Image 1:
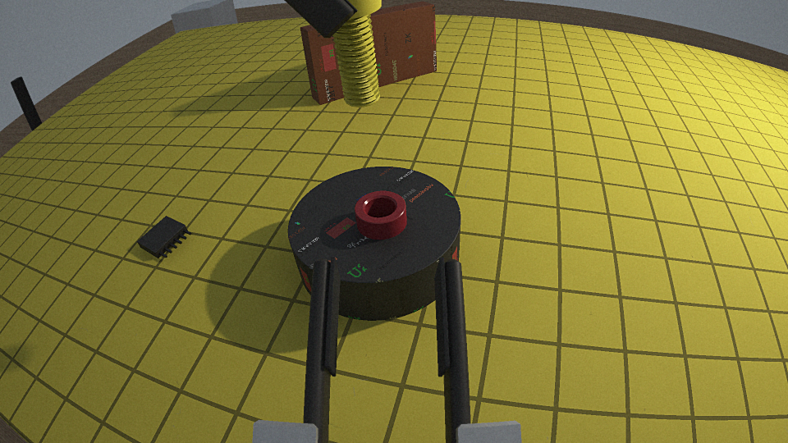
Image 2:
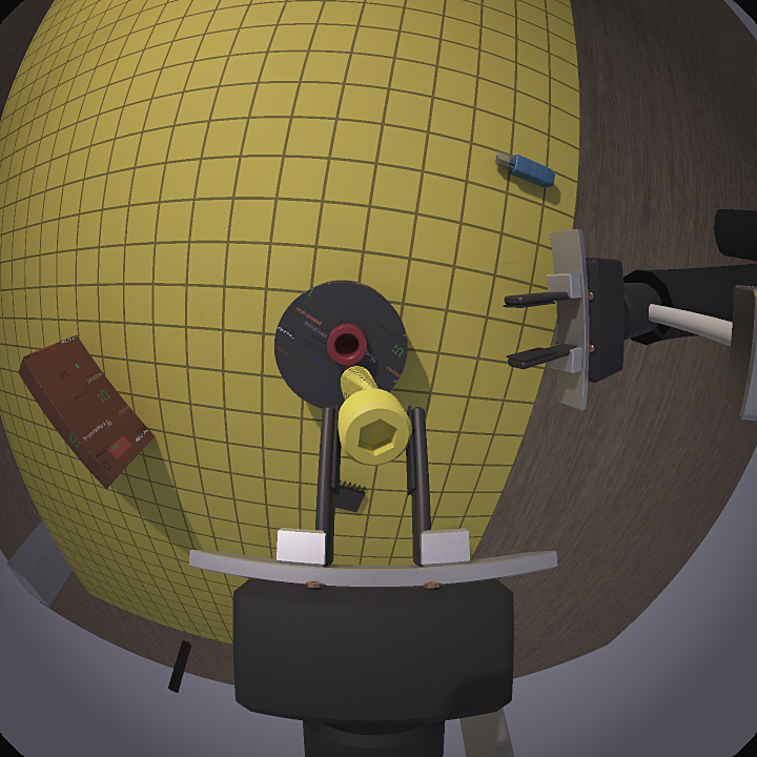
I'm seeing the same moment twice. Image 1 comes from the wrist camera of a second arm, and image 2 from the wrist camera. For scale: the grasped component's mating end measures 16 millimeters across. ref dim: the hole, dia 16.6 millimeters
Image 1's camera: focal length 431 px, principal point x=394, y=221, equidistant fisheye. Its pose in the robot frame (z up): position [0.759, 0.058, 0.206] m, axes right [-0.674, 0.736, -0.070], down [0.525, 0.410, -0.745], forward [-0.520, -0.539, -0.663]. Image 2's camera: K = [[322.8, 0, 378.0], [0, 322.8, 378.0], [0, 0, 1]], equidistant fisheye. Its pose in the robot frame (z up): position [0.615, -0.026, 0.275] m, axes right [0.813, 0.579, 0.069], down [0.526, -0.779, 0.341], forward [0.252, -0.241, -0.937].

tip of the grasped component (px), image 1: x=362, y=98
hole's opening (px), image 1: x=379, y=206
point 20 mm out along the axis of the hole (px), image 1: x=376, y=175
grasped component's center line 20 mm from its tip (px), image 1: x=356, y=57
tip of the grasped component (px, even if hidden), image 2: x=356, y=381
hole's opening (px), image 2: x=347, y=346
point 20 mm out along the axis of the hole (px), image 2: x=346, y=354
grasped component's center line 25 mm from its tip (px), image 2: x=363, y=401
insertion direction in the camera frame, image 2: [-0.07, -0.34, 0.94]
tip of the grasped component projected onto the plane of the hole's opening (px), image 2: x=355, y=347
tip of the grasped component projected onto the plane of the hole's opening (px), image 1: x=376, y=213
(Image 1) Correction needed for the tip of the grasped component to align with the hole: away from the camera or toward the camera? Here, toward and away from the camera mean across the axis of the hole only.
away
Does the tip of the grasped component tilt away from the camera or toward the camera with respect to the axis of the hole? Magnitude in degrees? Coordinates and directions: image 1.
7° away
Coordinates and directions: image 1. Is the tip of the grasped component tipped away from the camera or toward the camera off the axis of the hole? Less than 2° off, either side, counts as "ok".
away
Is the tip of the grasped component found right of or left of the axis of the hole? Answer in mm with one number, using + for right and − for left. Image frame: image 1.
-2.2
